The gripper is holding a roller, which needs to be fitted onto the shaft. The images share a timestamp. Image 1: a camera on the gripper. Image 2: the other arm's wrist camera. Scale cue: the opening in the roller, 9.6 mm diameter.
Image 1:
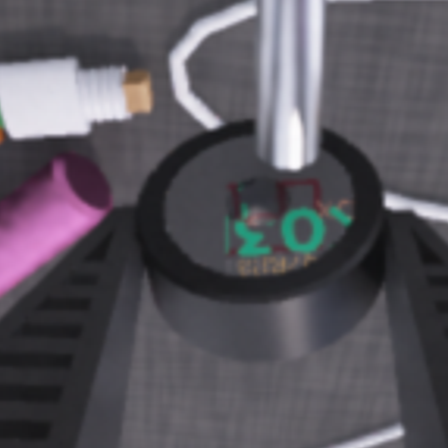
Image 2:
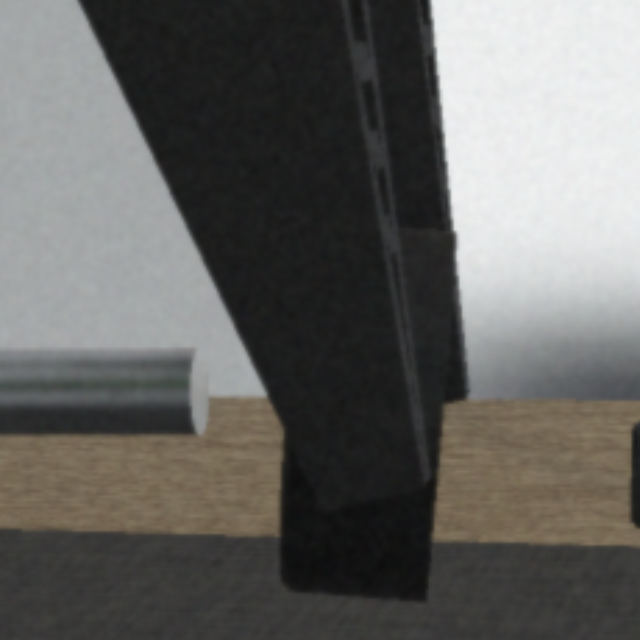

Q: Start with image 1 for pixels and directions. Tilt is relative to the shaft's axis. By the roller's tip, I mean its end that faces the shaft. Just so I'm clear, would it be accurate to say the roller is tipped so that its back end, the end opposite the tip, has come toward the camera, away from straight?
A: No
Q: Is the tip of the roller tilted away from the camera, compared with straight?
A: No
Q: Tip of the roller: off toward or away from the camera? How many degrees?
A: Toward, 6°
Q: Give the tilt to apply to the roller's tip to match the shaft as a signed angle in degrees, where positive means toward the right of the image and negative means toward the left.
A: +5°
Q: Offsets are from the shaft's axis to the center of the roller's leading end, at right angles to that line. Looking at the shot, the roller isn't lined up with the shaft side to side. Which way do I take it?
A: Right
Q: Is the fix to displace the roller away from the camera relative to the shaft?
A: No
